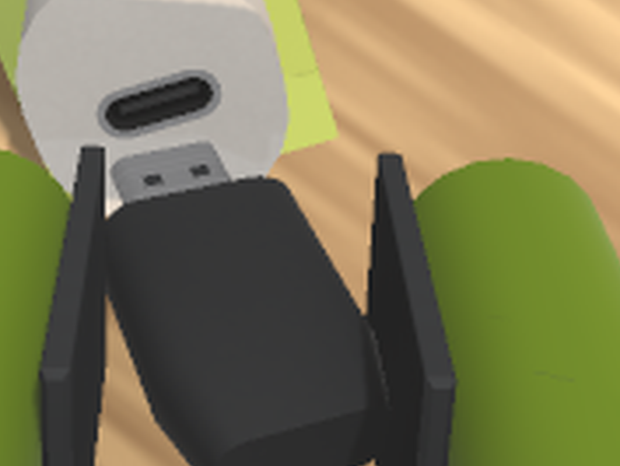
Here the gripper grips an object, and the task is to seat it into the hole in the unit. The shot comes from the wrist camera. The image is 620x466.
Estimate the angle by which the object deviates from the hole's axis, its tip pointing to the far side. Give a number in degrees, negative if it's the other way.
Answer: -8
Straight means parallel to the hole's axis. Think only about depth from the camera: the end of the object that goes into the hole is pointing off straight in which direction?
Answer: Toward the camera
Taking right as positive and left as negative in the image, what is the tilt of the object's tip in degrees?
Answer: -16°
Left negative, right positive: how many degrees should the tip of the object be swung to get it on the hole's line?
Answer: 16°
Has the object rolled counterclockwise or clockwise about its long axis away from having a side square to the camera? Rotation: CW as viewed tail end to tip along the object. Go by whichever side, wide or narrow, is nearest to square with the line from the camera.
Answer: Clockwise
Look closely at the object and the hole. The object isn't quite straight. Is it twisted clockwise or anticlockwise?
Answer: clockwise
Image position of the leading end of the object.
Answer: (162, 159)
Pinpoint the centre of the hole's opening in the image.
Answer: (159, 104)
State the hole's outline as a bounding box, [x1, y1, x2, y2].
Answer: [105, 77, 213, 130]
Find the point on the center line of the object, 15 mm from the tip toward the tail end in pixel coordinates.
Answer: (231, 303)
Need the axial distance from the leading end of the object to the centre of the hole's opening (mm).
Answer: 7.9
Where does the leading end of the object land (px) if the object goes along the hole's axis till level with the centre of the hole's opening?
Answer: (159, 105)
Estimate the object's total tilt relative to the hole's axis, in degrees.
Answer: 18
